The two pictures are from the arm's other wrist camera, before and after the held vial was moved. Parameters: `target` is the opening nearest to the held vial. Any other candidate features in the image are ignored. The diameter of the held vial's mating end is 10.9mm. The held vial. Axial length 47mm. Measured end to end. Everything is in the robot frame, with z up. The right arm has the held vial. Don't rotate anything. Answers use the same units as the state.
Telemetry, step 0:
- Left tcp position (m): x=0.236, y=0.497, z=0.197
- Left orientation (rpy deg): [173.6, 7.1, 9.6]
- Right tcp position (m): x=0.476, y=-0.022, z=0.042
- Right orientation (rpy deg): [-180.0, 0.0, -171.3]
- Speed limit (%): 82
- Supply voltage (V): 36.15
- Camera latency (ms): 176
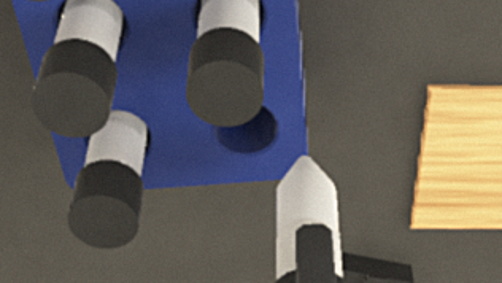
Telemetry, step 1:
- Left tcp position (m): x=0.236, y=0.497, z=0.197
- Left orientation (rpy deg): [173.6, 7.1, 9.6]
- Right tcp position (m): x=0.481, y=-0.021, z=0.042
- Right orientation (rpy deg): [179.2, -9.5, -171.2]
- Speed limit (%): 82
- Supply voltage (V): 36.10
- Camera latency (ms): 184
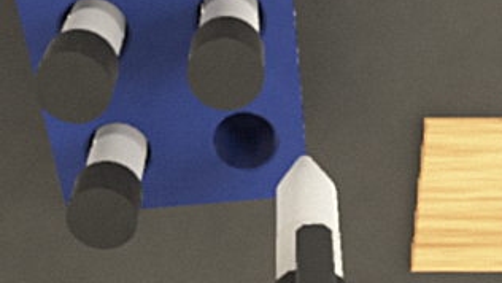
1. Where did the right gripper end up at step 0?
x=0.476, y=-0.022, z=0.042
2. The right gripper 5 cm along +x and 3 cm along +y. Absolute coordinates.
x=0.531, y=0.009, z=0.042
